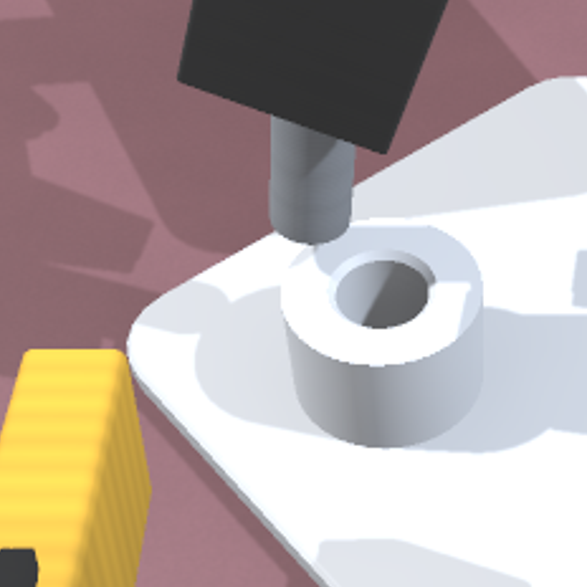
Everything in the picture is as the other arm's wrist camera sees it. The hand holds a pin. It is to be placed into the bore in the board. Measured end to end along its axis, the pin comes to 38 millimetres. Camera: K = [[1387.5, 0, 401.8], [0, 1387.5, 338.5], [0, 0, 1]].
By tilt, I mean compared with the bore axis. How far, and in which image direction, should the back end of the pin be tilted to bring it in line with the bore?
6.9° to the left
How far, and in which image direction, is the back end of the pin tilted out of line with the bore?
6.9° to the right
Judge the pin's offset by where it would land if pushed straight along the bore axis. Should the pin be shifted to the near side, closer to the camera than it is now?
Yes
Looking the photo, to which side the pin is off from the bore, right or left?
Left
